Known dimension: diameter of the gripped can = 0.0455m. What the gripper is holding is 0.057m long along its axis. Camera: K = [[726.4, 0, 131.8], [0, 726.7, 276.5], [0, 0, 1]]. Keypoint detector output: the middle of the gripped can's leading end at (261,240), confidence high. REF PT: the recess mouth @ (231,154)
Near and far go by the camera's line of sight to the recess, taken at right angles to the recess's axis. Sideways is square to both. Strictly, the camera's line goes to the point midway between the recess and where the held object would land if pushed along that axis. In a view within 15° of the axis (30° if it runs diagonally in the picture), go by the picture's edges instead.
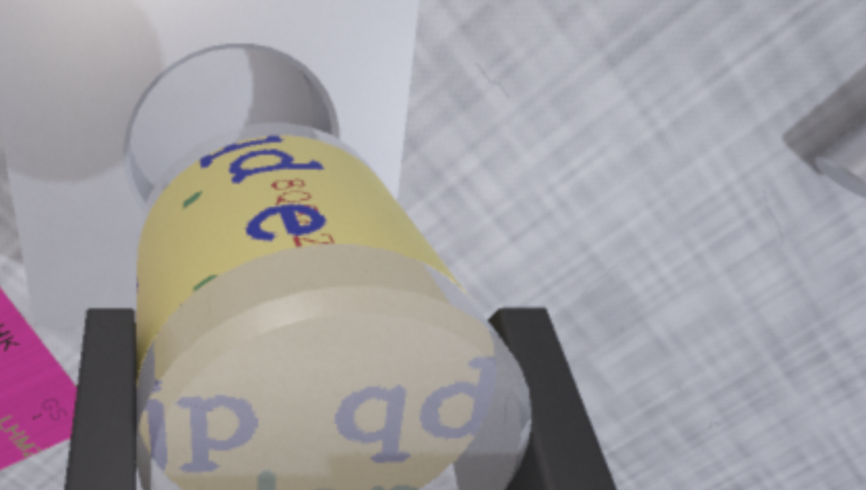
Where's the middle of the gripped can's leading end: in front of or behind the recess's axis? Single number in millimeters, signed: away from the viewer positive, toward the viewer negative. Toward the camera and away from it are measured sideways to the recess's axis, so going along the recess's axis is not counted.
1.3

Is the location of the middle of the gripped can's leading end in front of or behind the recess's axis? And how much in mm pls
1.3 mm behind

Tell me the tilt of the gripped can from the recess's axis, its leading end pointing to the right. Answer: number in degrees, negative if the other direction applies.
1
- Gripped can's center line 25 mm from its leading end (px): (285,314)
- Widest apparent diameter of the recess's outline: 208 px
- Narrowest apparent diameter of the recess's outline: 190 px
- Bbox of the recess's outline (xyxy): [129, 49, 333, 244]
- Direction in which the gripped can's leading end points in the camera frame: [0.01, -0.50, 0.87]
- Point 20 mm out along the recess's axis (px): (244,187)
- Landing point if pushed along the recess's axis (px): (231,159)
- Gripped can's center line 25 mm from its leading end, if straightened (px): (289,314)
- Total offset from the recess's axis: 1.4 mm
